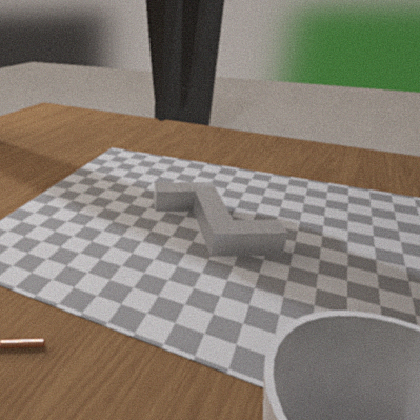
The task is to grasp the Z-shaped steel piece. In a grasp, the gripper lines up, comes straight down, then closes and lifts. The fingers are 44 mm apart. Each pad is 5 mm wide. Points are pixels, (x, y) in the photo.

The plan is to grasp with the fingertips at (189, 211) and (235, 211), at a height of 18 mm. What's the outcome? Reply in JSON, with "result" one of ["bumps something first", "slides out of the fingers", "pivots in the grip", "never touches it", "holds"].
{"result": "holds"}
